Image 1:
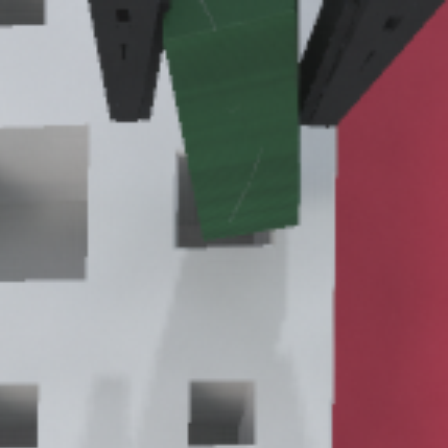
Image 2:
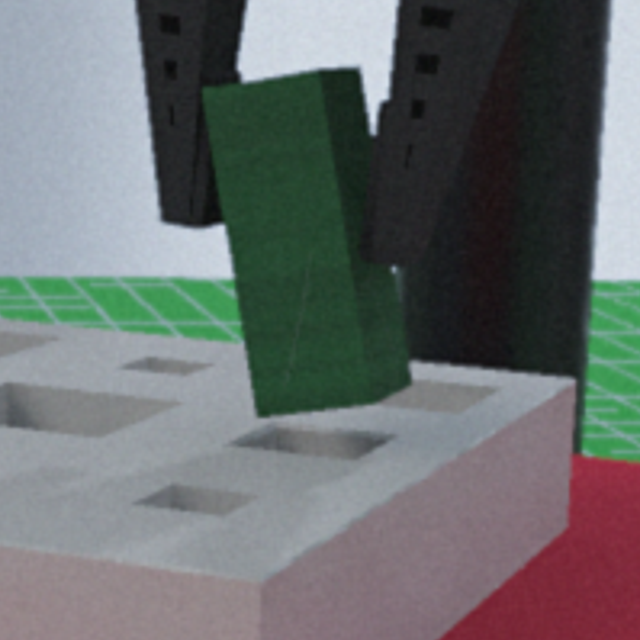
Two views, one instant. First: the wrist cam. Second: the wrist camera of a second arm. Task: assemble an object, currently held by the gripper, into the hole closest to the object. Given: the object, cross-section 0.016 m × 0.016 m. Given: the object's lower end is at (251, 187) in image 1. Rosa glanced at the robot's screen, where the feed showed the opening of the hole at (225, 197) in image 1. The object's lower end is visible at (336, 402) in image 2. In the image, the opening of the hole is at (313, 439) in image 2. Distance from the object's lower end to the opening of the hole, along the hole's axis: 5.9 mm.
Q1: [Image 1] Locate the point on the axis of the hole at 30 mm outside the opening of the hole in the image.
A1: (252, 58)
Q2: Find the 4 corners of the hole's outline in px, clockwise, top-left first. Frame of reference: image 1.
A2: (178, 153), (273, 149), (271, 242), (177, 245)
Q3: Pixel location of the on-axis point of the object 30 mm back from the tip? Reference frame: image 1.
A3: (237, 44)
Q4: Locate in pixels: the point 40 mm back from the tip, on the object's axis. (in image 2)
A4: (285, 96)
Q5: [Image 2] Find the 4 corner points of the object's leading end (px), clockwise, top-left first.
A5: (256, 419), (301, 399), (413, 385), (373, 405)
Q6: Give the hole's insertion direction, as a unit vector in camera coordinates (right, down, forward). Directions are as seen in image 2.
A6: [-0.04, 0.98, 0.18]
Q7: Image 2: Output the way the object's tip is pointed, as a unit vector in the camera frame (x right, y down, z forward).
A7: [0.16, 0.98, 0.09]
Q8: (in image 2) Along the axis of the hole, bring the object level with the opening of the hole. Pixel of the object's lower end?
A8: (334, 446)
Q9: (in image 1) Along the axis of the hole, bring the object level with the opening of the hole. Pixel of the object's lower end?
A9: (246, 209)
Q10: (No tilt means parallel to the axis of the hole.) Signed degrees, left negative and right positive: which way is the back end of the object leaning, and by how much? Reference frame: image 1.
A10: -12°
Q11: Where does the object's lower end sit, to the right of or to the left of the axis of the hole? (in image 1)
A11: Right
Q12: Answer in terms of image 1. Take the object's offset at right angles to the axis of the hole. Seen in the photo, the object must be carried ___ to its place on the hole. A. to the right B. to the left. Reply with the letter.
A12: B
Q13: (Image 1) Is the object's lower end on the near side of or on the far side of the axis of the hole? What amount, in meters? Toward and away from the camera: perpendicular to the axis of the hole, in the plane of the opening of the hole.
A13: Near side, 0.0016 m
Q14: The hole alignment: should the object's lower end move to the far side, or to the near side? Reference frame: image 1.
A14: Far side
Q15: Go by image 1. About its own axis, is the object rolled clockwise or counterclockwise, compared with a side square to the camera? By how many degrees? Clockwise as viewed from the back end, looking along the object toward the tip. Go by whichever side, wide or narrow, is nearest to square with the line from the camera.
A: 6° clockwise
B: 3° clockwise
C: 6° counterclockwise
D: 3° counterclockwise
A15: A
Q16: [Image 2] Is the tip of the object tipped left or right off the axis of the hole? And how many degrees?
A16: Right, 12°
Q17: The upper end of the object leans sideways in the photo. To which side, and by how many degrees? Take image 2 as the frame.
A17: Left, 12°
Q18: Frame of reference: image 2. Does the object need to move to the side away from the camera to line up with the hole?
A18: Yes
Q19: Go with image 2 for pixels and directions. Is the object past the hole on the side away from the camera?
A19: No
